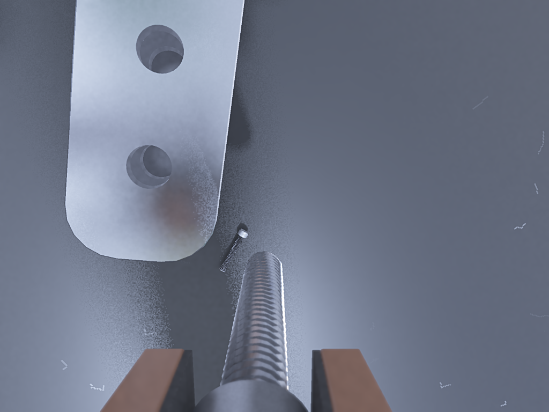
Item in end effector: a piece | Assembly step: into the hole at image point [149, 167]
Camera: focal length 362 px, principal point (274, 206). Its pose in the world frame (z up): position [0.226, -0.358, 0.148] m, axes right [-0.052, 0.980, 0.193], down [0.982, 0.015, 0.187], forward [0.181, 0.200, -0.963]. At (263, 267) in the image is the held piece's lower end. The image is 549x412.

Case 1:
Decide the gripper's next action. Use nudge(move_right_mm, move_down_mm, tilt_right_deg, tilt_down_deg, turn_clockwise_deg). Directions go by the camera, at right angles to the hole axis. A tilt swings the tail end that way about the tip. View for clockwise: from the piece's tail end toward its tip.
nudge(-34.0, -32.7, 11, -1, 0)
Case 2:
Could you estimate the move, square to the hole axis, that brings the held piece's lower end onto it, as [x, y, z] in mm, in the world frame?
[-30.9, -35.7, 0.0]
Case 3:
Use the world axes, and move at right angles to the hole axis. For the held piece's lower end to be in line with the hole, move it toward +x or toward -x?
-x
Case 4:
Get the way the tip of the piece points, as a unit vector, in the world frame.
[-0.02, 0.19, -0.98]
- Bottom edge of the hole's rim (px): (150, 188)
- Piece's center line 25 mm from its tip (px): (261, 303)
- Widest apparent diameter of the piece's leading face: 35 px
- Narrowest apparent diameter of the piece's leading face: 33 px
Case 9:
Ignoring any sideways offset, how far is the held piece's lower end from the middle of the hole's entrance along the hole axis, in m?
Unclear from nearly end-on: roughly 0.0020 to 0.0140 m. A side view would settle it.
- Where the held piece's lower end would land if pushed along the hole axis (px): (261, 263)
